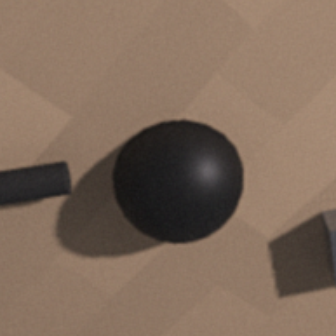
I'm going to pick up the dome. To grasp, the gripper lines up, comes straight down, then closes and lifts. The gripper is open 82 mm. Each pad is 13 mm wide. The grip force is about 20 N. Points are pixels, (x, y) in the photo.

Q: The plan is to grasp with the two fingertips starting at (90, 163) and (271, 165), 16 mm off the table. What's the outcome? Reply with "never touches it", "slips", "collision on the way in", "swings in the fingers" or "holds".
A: slips
